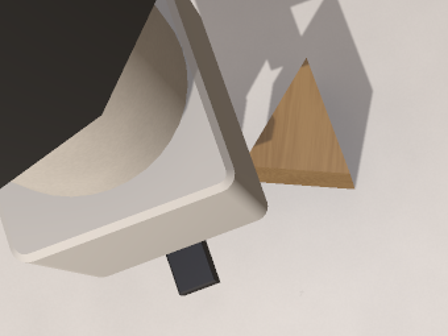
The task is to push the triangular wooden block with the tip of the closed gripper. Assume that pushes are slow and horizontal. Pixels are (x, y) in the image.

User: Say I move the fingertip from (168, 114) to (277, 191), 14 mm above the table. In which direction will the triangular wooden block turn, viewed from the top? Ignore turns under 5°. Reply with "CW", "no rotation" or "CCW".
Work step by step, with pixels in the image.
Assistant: In the image, it goes mostly right.
The center of mass is at (304, 142).
The push's line passes below the center of mass.
Pushing right, below the center of mass, turns it counterclockwise.
Answer: CCW
